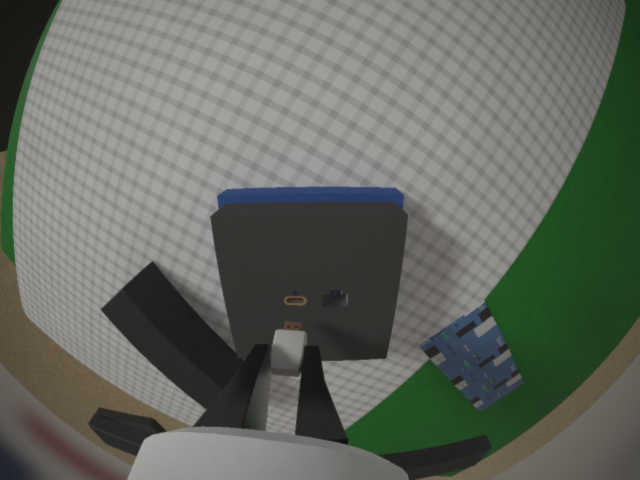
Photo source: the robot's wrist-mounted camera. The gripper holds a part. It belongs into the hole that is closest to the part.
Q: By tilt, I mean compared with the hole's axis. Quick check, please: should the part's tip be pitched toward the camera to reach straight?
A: No
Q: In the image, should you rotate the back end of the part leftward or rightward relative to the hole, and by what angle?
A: Rightward, 3°
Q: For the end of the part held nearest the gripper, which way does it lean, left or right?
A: left
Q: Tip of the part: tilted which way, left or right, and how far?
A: 3° to the right
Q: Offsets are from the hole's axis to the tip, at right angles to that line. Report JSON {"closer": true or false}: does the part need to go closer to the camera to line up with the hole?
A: {"closer": true}
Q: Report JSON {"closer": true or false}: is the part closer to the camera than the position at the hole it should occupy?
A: {"closer": false}
